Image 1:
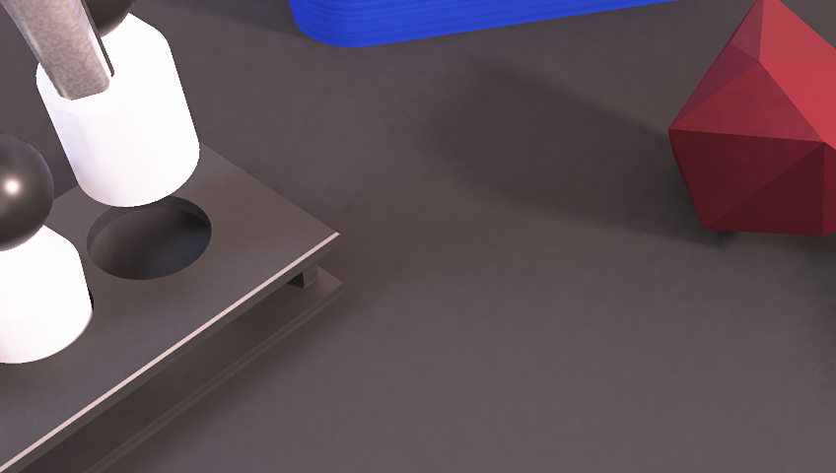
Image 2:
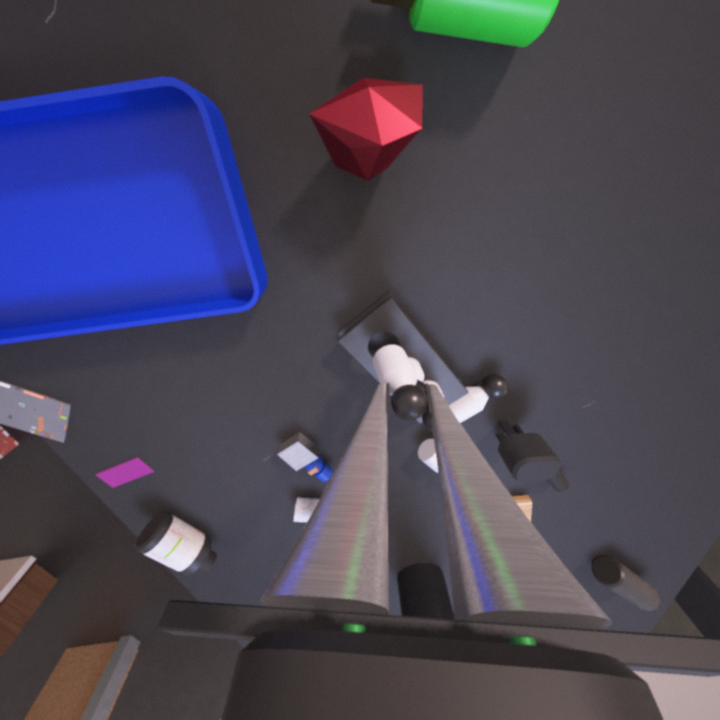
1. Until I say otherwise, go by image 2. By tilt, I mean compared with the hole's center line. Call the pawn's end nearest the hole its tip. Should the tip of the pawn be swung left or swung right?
It should be swung right.

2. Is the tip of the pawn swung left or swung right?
It's swung left.

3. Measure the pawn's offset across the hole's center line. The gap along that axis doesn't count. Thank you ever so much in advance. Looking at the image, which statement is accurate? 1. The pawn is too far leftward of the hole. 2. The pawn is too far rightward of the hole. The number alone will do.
2

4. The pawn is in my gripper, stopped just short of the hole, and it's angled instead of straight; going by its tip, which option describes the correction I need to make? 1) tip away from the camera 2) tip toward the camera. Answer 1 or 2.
1

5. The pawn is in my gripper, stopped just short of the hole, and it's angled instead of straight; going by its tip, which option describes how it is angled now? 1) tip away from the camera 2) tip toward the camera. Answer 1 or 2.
2

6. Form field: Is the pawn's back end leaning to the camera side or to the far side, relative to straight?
The back end leans 7° to the far side.
